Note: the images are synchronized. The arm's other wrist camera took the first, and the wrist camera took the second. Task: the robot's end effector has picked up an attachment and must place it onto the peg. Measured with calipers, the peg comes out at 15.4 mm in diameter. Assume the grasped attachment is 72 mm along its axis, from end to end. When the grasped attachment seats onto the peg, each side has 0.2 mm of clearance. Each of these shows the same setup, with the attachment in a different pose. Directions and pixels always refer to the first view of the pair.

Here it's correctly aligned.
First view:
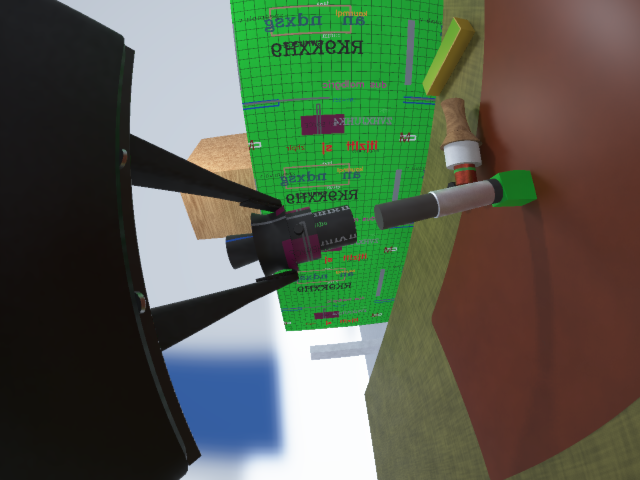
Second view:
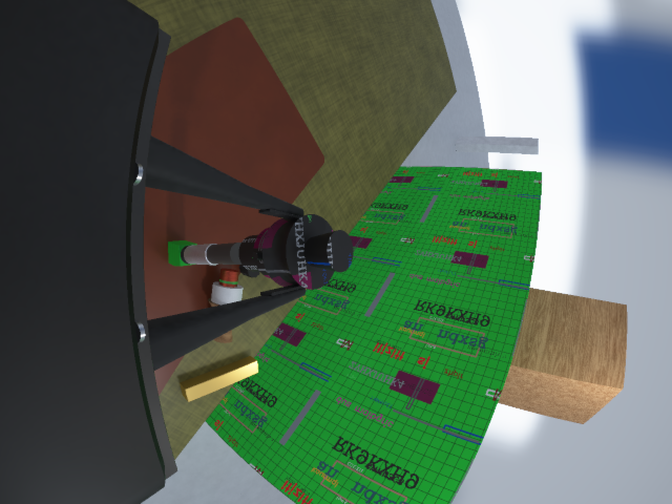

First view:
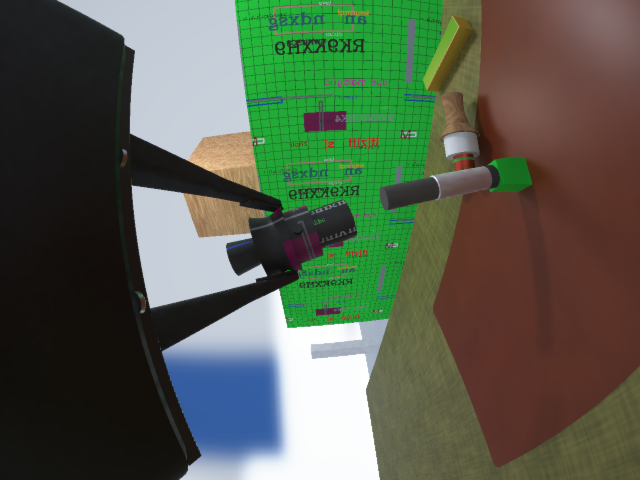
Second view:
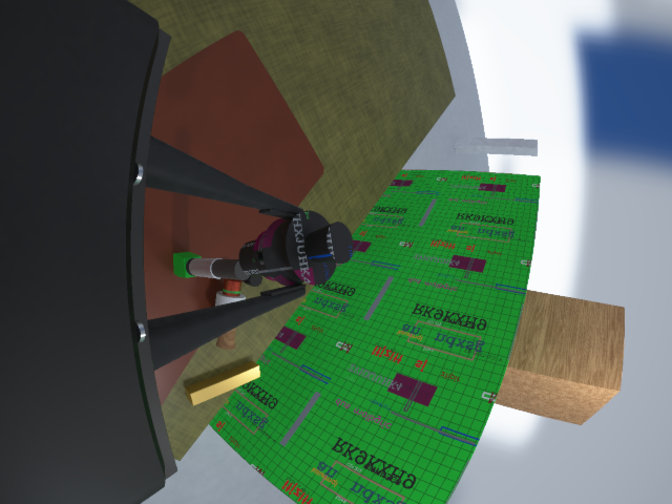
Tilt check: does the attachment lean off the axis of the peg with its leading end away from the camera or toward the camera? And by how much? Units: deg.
0°

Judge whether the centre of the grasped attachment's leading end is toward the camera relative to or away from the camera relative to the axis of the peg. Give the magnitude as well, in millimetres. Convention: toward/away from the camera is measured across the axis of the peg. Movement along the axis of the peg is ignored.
Toward, 10 mm

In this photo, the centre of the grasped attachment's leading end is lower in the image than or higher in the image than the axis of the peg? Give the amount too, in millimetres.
Lower, 7 mm

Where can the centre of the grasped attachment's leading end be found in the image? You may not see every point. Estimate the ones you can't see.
(349, 217)

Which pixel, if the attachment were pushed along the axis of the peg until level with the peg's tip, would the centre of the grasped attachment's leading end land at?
(391, 208)

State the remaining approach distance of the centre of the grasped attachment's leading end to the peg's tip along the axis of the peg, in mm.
27 mm
